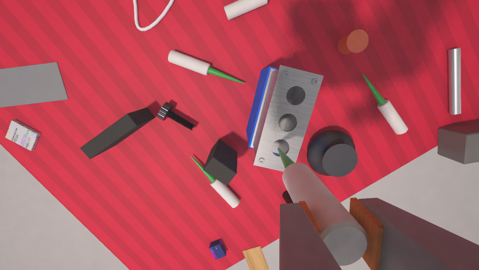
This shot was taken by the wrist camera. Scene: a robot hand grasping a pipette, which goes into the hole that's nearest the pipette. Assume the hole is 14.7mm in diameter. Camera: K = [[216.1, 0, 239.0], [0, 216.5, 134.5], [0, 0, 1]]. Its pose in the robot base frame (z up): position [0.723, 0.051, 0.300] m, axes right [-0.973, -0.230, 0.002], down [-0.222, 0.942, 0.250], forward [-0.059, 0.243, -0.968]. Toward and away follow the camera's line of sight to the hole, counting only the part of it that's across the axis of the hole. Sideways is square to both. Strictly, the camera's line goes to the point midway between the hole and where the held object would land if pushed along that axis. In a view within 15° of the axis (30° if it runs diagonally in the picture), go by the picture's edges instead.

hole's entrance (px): [280, 148]
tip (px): [278, 148]
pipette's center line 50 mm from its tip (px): [296, 176]
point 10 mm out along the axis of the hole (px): [282, 152]
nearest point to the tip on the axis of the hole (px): [283, 153]
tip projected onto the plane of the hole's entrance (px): [275, 143]
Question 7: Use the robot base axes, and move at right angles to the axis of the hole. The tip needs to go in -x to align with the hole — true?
yes
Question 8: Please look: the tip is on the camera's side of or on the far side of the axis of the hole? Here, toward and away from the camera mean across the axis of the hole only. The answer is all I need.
camera's side
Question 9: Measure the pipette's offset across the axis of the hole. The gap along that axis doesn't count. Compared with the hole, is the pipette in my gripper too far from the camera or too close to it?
It's too close to the camera.
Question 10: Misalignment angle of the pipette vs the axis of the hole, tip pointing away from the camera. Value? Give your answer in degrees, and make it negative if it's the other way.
1
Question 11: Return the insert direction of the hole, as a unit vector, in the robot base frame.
[0.00, 0.00, -1.00]
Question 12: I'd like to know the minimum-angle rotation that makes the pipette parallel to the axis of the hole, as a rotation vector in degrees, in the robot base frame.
[-2, 0, 0]
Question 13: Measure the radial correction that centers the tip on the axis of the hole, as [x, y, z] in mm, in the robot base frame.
[-4.9, 2.7, 0.0]
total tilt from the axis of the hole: 2°
